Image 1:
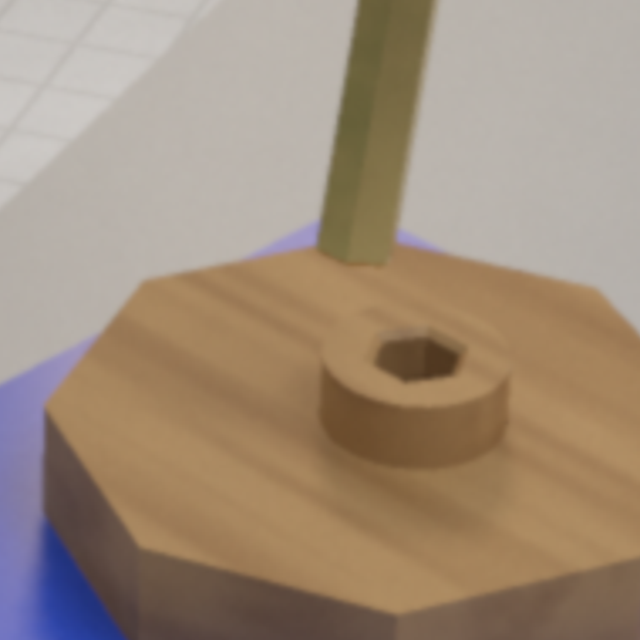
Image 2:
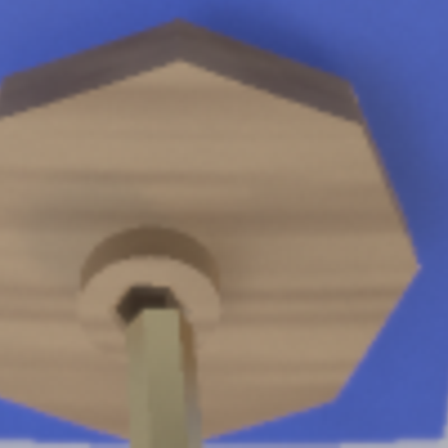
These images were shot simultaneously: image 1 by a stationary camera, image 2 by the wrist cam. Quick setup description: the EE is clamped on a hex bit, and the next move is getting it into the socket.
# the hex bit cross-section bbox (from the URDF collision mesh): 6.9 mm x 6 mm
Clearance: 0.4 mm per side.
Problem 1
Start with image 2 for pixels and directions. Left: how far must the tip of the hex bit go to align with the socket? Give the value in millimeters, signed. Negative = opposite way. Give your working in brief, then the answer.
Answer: Tip at (159,324), socket at (149,312)
Gap along the axis ≈ 12.4 mm
Pushed straight in, it lands at (159,260)
Its miss has a component of 9.8 px right
Scale that way ≈ 9.12 px/mm
Offset = 9.8 / 9.12 = 1.1 mm
So: 1.1

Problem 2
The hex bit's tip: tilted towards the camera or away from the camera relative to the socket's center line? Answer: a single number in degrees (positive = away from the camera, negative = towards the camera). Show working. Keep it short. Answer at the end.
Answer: If it were straight, the hex bit would be seen about 37° from end-on
It's seen about 51° from end-on
Its back end leans 51 - 37 = 14° away from the camera, so its tip points towards the camera
So: -14

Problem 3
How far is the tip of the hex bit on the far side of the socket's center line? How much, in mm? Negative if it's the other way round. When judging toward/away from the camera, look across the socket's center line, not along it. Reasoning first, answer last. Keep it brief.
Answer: Image 2: tip at (159,324), socket at (149,312)
Image 1: tip at (354,255), socket at (416,353)
Let g be the gap along the axis, d the offset away from image 2's camera, and s the offset to the right in image 2
s ≈ 1.1 mm
In image 2 it looks 1.3 mm out along the axis: 0.59 g + 0.81 d = 1.3
In image 1 it looks 7.6 mm out along the axis: 0.84 g + 0.42 d + 0.34 s = 7.6
Solving: g = 12.3 mm, d = -7.3 mm
So: -7.3

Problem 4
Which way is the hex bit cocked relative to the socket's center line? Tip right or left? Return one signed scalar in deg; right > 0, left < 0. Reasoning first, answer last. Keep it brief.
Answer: Tip at (159,324)
10 mm back along its center line: (164,398)
If it were straight, that would be at (158,382)
The difference has a component of 5.4 px right
At about 10.33 px/mm, that's 5.4 / 10.33 = 0.5 mm
Its back end leans asin(0.5 / 10) = 3° that way, so its tip points left
So: -3

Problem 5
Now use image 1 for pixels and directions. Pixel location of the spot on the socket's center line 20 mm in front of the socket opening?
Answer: (428,145)

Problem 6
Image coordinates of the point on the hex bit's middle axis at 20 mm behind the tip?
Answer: (395,19)

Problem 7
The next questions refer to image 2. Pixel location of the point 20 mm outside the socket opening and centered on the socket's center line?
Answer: (147,422)

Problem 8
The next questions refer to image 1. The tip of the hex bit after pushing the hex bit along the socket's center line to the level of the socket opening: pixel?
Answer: (347,383)
